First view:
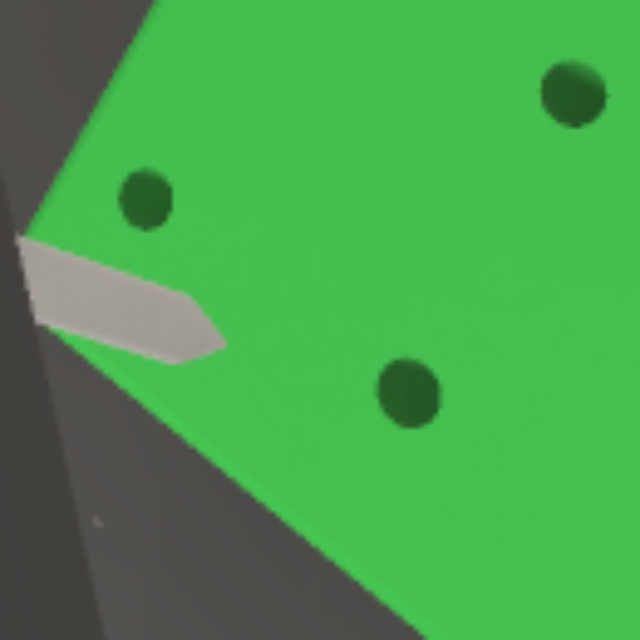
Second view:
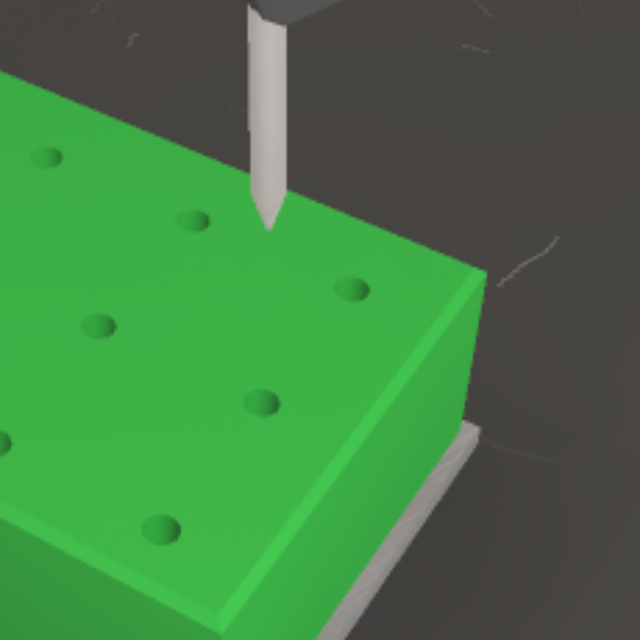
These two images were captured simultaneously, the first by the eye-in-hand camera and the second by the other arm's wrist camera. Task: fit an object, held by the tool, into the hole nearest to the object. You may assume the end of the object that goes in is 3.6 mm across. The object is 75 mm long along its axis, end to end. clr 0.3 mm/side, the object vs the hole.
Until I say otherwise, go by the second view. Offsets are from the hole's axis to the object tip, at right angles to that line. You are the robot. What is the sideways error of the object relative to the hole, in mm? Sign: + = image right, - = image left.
-1 mm

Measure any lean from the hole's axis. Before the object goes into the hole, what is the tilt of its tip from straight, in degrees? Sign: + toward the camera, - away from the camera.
-3°

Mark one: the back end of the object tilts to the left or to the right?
left

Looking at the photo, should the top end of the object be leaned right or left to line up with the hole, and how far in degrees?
Right, 3°

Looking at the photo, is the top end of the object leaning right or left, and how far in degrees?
Left, 3°
